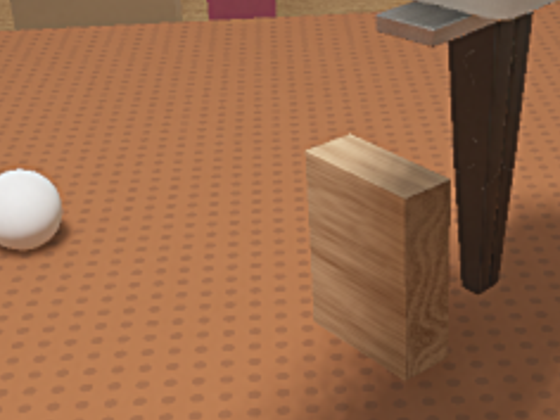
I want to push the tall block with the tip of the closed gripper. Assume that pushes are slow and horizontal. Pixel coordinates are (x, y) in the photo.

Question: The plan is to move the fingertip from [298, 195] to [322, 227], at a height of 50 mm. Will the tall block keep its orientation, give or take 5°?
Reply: No.
